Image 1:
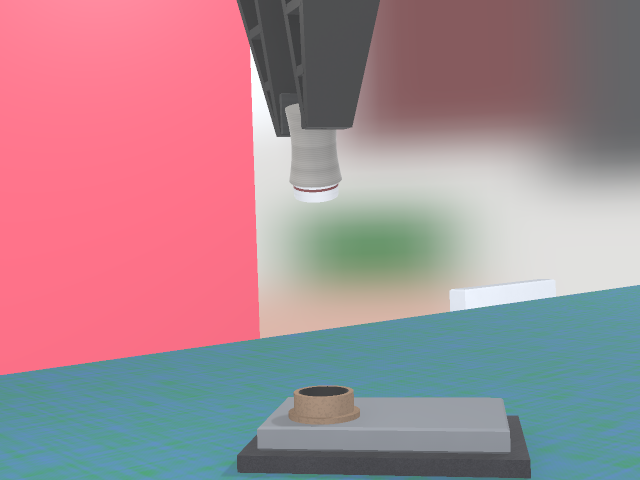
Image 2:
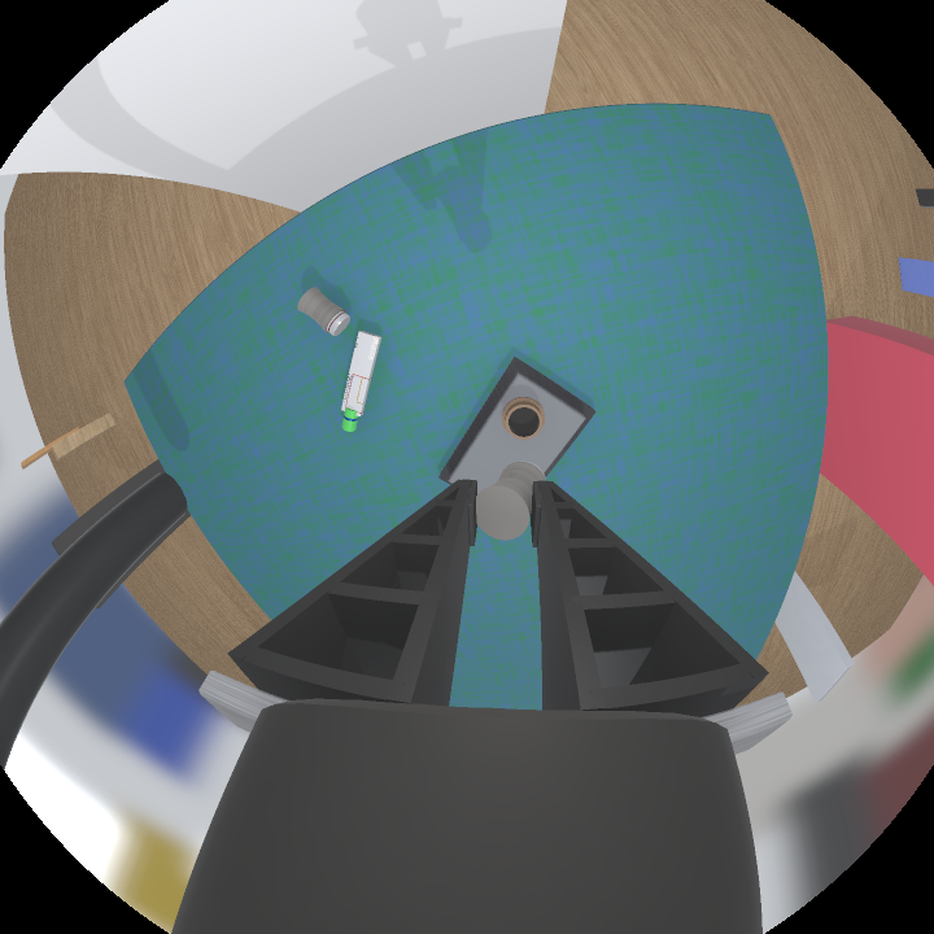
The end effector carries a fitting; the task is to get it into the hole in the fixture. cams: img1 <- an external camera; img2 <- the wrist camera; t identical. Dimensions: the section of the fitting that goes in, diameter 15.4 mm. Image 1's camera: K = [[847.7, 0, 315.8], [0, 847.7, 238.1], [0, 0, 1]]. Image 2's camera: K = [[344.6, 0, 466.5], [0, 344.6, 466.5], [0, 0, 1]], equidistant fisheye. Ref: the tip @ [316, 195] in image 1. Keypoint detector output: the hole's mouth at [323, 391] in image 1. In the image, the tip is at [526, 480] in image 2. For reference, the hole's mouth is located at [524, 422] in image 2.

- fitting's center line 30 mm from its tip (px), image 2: [501, 513]
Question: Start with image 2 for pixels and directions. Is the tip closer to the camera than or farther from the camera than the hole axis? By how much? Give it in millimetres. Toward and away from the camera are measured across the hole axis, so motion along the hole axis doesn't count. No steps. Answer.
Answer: closer, 1.5 mm
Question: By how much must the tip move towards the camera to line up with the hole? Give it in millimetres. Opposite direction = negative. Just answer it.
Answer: -1.5
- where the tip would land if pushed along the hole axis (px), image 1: [322, 392]
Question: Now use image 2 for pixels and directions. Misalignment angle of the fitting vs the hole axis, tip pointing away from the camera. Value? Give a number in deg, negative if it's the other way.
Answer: 11.1
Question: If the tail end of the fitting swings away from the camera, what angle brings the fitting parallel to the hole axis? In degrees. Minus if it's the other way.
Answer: 11.1
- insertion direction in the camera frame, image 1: [0.03, 1.00, 0.02]
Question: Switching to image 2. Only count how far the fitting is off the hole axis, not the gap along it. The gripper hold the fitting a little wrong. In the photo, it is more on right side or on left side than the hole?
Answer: Left side
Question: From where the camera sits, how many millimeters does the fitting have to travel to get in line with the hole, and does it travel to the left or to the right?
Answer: 1.9 mm, to the right
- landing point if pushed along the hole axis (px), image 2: [520, 420]
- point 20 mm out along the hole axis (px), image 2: [525, 435]
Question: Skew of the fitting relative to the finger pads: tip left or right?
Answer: right
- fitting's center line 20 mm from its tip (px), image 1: [313, 138]
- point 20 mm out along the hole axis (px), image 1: [321, 333]
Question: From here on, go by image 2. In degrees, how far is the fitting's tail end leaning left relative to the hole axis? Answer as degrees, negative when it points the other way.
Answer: 16.4
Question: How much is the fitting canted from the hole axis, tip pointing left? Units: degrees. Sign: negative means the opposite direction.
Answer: -16.4
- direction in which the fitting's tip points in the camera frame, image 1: [0.05, 0.93, 0.36]
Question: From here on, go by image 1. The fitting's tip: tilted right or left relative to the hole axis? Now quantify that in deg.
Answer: right, 0.9°
